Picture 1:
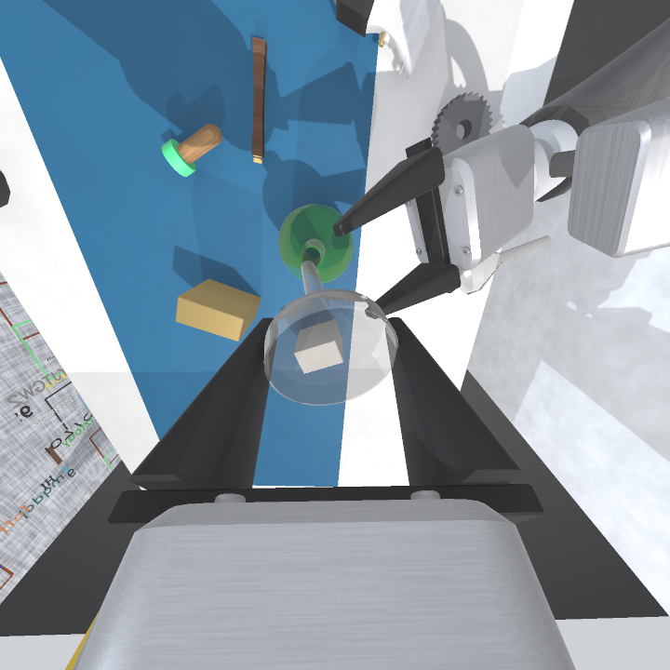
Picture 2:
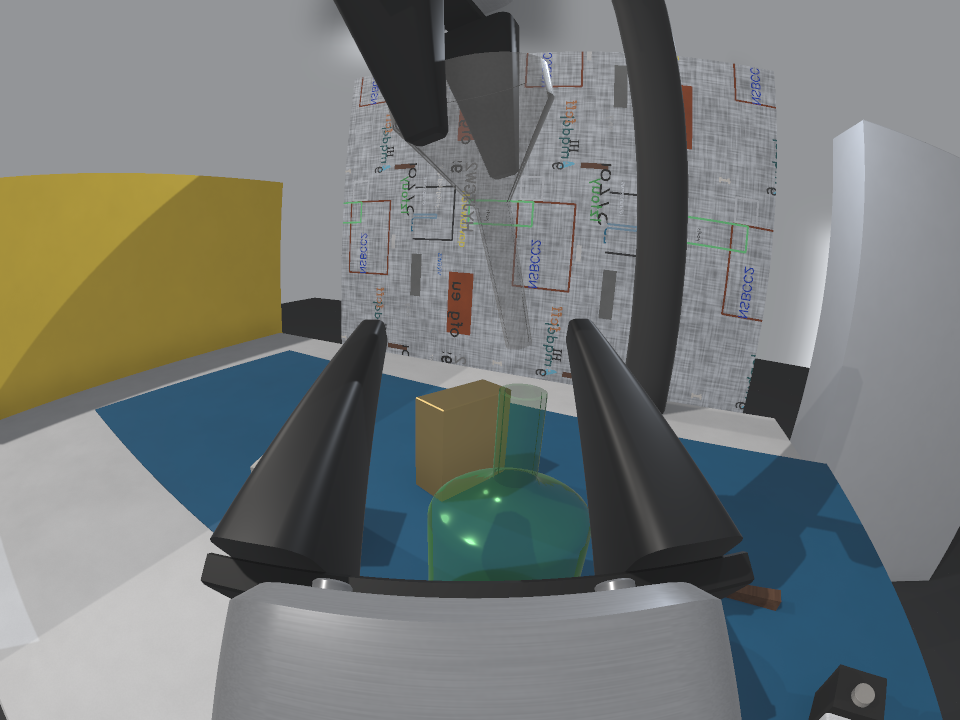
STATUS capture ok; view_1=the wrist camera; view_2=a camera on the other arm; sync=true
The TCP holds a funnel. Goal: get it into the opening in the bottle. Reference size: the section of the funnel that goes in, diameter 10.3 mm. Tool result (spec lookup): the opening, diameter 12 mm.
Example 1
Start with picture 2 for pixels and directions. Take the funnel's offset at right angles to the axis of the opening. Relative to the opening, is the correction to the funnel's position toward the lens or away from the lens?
Toward the lens

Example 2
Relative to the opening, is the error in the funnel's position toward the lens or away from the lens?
Away from the lens

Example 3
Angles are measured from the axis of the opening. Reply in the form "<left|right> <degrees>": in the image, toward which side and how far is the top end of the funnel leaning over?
left 14

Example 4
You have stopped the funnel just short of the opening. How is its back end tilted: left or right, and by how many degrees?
Left, 14°

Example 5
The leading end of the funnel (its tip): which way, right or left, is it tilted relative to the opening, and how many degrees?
Right, 14°

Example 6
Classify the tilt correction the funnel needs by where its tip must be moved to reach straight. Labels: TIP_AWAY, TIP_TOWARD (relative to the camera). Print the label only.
TIP_TOWARD

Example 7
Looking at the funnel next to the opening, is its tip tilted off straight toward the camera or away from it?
Its tip is tilted off away from the camera.

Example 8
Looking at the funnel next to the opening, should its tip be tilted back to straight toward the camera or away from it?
Its tip should be tilted back toward the camera.

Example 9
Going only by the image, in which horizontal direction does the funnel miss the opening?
Leftward
